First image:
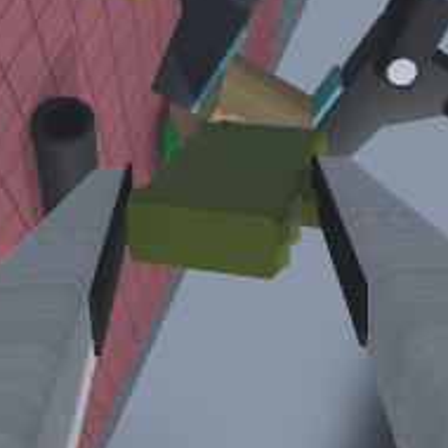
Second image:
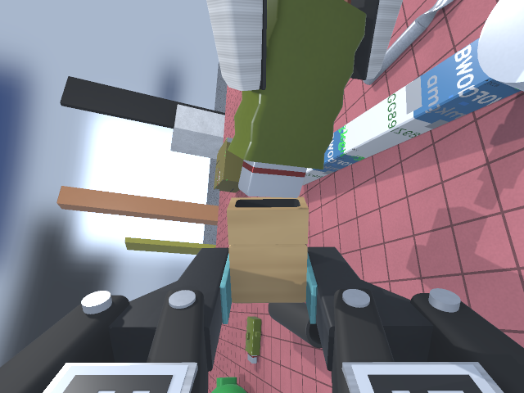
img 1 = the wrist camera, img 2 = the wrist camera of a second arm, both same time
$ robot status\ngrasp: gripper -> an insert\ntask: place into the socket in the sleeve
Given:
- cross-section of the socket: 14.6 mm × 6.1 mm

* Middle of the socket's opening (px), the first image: (252, 153)
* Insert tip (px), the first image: (270, 136)
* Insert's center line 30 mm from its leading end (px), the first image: (213, 220)
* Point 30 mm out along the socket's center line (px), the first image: (243, 268)
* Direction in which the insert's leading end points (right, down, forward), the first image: [0.31, -0.39, 0.87]
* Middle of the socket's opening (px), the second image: (267, 203)
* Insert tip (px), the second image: (269, 193)
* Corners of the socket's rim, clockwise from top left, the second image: (236, 199), (298, 198), (301, 206), (234, 207)
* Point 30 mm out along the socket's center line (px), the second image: (265, 59)
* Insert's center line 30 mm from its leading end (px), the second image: (309, 33)
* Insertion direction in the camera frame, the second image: [0.02, 0.96, 0.29]
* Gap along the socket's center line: 4.0 mm
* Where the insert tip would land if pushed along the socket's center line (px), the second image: (269, 212)
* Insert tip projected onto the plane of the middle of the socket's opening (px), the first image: (271, 123)
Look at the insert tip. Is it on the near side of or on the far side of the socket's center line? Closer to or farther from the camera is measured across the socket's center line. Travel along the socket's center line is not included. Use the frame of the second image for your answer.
Near side
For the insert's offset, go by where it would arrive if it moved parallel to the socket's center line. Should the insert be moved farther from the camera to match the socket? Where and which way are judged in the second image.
Yes
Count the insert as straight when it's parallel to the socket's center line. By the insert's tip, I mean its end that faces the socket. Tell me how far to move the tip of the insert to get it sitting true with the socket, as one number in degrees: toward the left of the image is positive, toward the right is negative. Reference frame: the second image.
-14°
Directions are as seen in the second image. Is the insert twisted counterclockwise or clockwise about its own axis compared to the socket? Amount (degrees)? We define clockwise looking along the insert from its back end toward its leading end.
Counterclockwise, 33°
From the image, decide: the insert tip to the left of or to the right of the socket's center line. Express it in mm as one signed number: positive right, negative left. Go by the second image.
0.4
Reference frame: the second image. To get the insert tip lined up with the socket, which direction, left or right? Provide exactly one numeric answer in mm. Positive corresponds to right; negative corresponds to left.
-0.4
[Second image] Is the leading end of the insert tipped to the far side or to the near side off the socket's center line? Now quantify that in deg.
0°
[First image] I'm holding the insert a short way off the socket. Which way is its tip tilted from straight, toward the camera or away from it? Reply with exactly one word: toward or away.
away
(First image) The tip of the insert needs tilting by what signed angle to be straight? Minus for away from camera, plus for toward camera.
+7°
